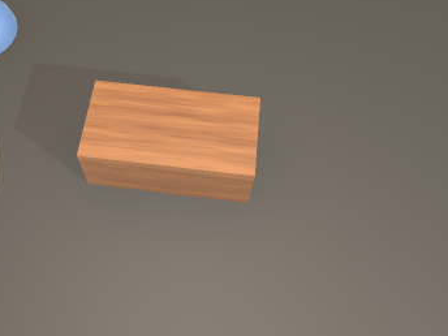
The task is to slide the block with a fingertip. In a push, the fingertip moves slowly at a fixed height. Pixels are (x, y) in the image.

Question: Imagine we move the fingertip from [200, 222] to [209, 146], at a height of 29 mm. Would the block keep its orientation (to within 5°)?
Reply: No.

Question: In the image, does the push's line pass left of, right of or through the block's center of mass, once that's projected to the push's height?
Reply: Right of it

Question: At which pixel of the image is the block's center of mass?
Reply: [171, 142]

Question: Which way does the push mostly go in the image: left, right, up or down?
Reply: up
